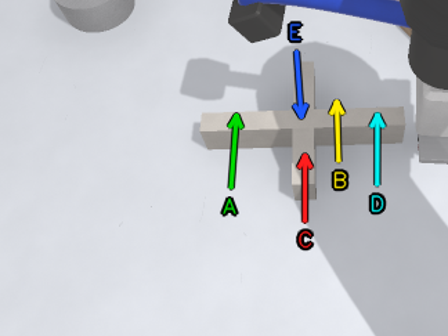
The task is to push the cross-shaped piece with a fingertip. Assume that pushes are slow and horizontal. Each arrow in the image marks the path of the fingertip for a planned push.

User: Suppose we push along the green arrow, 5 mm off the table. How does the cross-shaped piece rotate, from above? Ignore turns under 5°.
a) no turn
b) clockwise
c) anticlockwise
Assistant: b
